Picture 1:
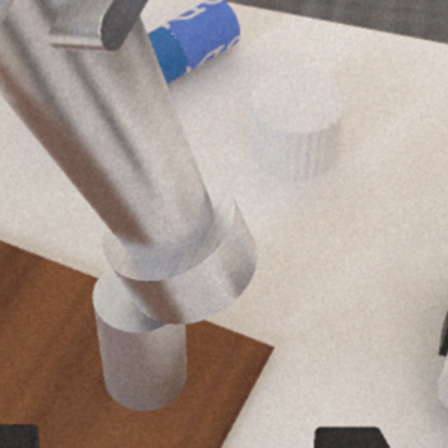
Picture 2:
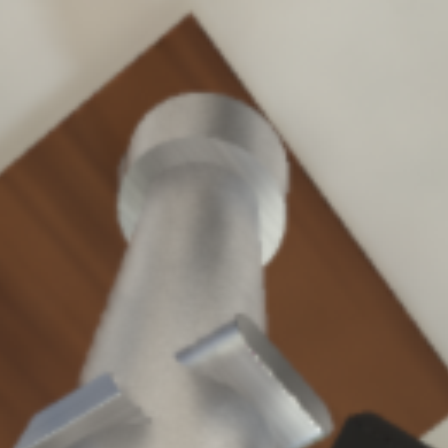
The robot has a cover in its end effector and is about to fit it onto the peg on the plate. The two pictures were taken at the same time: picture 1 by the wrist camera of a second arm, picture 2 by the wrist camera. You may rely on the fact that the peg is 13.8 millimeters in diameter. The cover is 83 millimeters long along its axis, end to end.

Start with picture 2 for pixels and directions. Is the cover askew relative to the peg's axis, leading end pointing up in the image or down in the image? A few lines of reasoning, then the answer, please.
Leading end at [208, 168]
50 mm back along its center line: [172, 427]
If it were straight, that would be at [262, 289]
The difference has a component of 142.9 px down in the image
At about 10.14 px/mm, that's 142.9 / 10.14 = 14.1 mm
Its rear end leans asin(14.1 / 50) = 16° that way, so its leading end points up in the image
Answer: up
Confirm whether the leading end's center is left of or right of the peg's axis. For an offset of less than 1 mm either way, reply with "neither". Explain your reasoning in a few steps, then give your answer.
Leading end at [208, 168], peg at [179, 220]
Gap along the axis ≈ 5.5 mm
Pushed straight on, it lands at [203, 159]
Its miss has a component of 28.3 px right
Scale that way ≈ 7.81 px/mm
Offset = 28.3 / 7.81 = 3.6 mm
Answer: right
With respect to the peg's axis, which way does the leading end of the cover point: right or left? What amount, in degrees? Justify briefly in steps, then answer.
Leading end at [208, 168]
50 mm back along its center line: [172, 427]
If it were straight, that would be at [262, 289]
The difference has a component of 94.8 px left
At about 10.58 px/mm, that's 94.8 / 10.58 = 9.0 mm
Its rear end leans asin(9.0 / 50) = 10° that way, so its leading end points right
Answer: right, 10°
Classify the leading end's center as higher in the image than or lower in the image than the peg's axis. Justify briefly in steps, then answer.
Leading end at [208, 168], peg at [179, 220]
Gap along the axis ≈ 5.5 mm
Pushed straight on, it lands at [203, 159]
Its miss has a component of 60.3 px up in the image
Scale that way ≈ 8.01 px/mm
Offset = 60.3 / 8.01 = 7.5 mm
Answer: higher
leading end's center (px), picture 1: [193, 269]
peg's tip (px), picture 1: [138, 294]
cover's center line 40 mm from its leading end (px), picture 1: [78, 69]
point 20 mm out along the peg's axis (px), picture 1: [131, 206]
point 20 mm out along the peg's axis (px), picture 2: [193, 264]
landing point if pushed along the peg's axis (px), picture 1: [194, 292]
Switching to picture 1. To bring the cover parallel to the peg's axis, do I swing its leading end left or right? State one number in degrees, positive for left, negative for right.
19
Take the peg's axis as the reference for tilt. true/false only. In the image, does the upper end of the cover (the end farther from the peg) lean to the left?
true
